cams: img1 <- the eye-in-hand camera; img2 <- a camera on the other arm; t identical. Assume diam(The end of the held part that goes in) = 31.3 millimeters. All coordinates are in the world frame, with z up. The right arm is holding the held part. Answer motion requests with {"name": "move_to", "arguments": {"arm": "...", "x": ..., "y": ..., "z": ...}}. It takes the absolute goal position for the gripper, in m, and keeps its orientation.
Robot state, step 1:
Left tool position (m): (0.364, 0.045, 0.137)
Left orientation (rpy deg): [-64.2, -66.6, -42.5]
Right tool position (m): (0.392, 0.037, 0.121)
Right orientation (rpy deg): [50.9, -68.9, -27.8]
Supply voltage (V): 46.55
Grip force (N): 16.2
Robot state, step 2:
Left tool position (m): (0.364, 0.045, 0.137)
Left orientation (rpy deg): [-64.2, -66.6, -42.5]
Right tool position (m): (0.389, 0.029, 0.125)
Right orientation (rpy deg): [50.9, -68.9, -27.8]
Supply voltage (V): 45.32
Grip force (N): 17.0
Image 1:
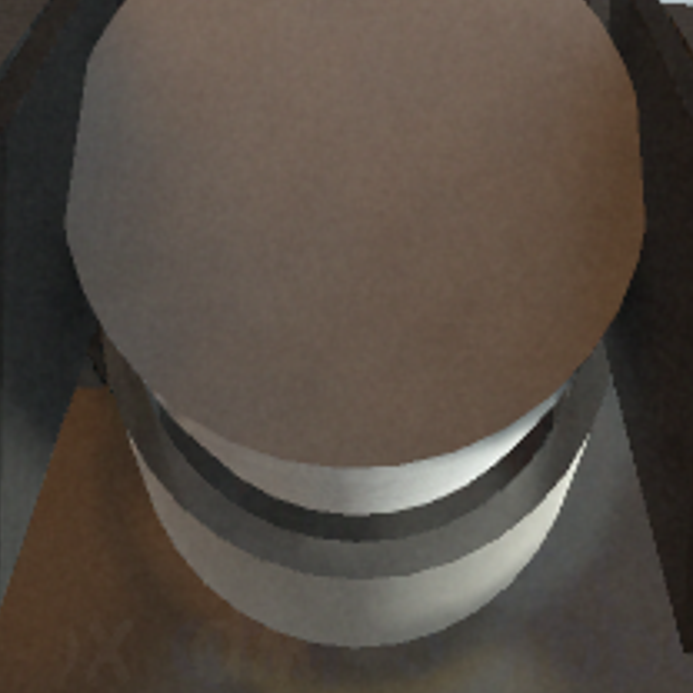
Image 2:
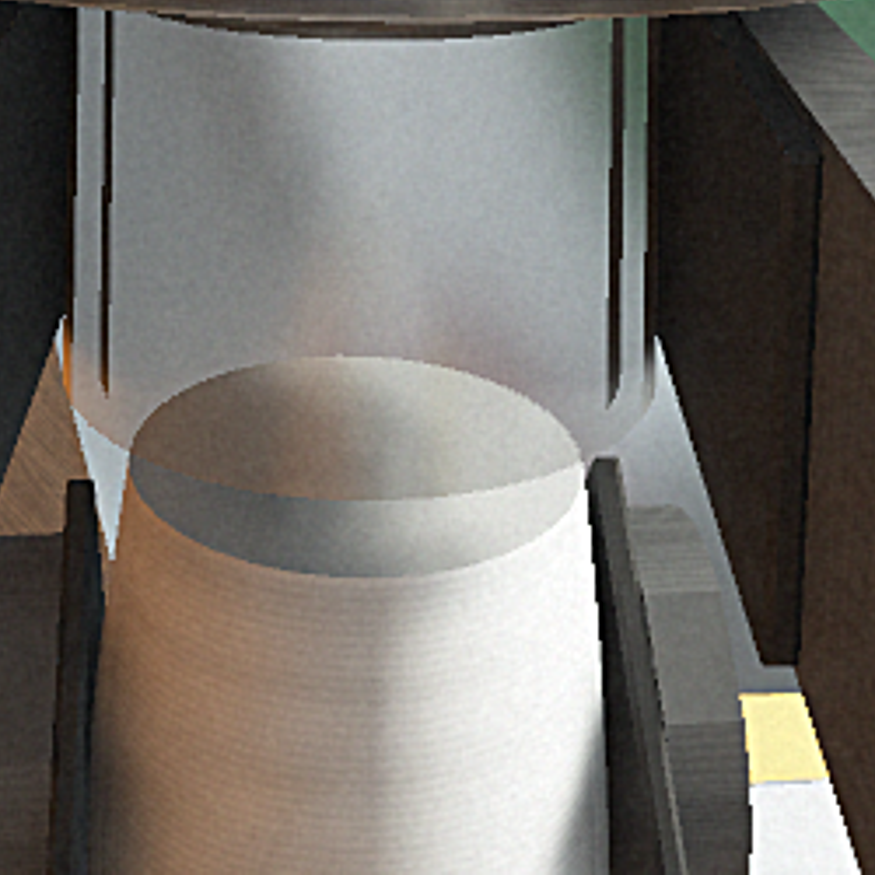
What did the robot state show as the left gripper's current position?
(0.364, 0.045, 0.137)
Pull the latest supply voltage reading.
45.32 V
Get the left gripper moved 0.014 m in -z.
{"name": "move_to", "arguments": {"arm": "left", "x": 0.364, "y": 0.045, "z": 0.123}}
